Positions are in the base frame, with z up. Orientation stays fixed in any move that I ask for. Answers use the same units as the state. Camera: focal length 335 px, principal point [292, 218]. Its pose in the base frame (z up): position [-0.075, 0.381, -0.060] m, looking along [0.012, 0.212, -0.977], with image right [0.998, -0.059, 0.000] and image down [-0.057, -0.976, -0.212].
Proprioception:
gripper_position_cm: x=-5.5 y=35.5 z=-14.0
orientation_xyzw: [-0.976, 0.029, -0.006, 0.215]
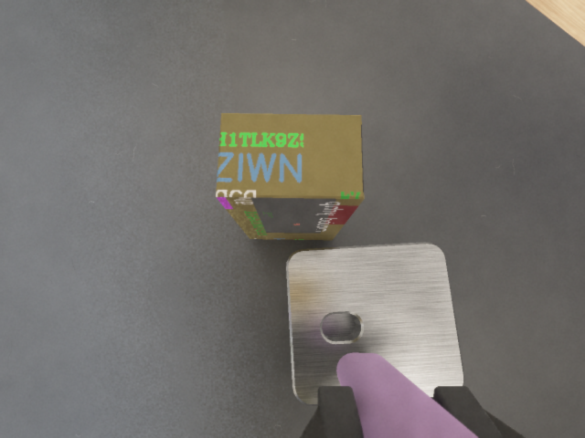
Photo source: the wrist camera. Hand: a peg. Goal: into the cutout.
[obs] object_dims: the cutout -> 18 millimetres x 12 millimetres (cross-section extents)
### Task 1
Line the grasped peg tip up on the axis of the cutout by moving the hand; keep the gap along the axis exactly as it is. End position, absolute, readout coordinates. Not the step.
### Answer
x=-5.5 y=36.4 z=-14.0

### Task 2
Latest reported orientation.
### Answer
[-0.976, 0.029, -0.006, 0.215]

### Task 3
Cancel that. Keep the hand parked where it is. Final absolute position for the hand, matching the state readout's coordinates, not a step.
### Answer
x=-5.5 y=35.5 z=-14.0
